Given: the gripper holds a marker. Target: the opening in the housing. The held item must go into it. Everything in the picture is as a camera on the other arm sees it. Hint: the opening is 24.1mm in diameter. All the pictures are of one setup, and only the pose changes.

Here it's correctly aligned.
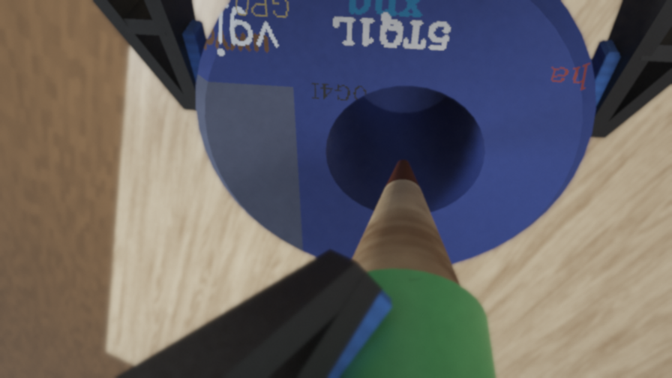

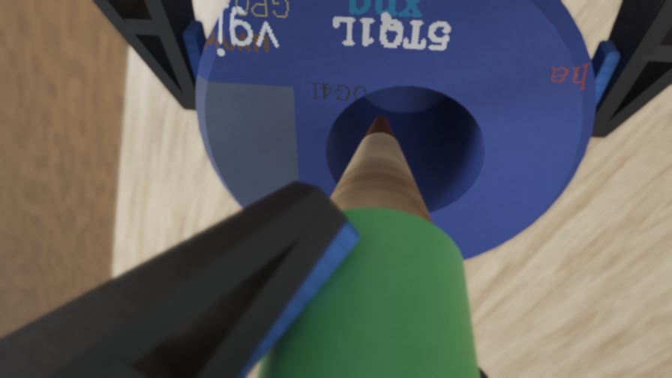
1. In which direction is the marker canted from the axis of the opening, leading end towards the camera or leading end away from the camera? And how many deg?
towards, 1°

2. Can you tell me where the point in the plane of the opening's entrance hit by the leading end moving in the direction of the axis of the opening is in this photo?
x=381, y=120

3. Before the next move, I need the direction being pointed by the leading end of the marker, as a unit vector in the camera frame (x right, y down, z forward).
[0.10, -0.64, 0.76]

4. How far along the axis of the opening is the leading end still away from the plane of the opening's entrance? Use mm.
0.2 mm

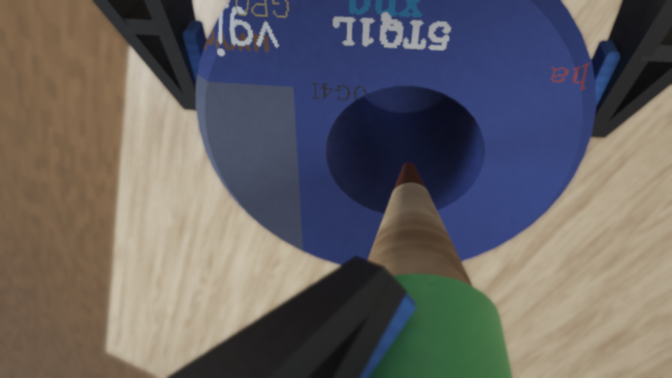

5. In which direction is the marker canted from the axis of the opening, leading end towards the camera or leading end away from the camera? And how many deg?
towards, 1°

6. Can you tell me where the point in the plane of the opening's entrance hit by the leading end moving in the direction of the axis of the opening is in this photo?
x=408, y=166

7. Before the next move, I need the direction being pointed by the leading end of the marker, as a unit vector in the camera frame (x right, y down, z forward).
[0.09, -0.64, 0.76]

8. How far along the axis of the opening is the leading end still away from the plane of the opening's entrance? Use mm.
0.2 mm

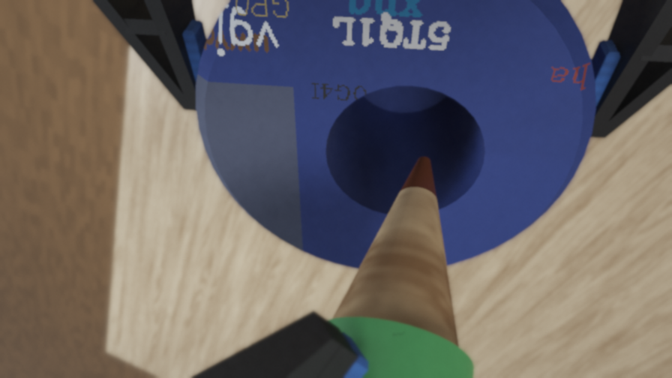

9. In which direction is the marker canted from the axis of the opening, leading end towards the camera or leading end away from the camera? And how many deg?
towards, 12°

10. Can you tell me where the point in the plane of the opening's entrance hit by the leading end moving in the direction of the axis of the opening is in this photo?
x=423, y=148

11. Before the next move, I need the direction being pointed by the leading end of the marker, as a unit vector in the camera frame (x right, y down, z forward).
[0.24, -0.77, 0.59]

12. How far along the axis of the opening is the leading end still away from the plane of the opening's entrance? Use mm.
3.1 mm
